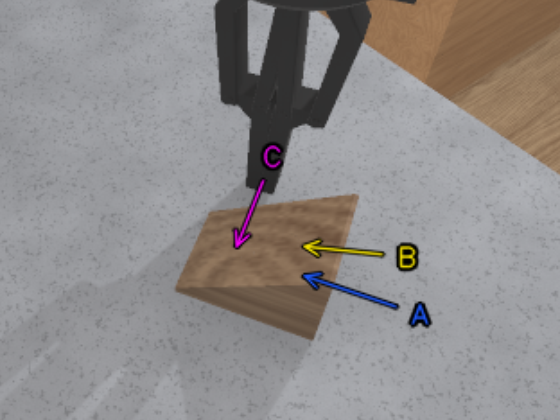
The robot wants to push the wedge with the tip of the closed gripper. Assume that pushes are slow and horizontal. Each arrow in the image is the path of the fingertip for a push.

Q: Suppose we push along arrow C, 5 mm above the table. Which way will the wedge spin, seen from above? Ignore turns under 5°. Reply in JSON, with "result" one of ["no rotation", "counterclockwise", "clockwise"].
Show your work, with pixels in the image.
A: The push goes from [263, 180] to [237, 245].
In the image, it goes mostly down.
The center of mass is at [281, 261]. Projected to the push's height, it's at [278, 274].
The push's line passes left of the center of mass.
Pushing down, left of the center of mass, turns it counterclockwise.
Answer: {"result": "counterclockwise"}
